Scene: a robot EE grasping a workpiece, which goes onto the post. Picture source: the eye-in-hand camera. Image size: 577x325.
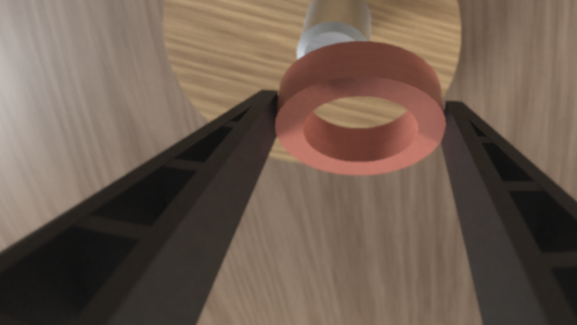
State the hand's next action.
Swing the workpiece's back end 3 degrees left and 20 degrees closer to the camera, pivoting on its leading end. Shift the workpiece 7.0 mm left. Then slide it straight on.
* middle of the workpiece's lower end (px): (360, 96)
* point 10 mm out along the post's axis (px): (330, 78)

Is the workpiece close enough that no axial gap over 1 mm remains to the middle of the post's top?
no
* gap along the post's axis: 17.8 mm
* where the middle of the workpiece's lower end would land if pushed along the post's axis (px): (361, 60)
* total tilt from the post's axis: 20 degrees
